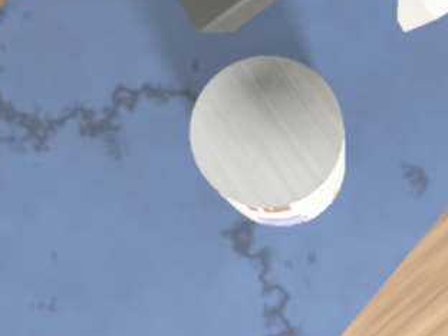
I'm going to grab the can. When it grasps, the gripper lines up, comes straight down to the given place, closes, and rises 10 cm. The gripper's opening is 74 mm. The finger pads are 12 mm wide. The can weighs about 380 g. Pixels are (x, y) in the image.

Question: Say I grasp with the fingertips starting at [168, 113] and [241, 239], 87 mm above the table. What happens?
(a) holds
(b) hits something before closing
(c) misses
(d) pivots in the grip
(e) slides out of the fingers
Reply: e
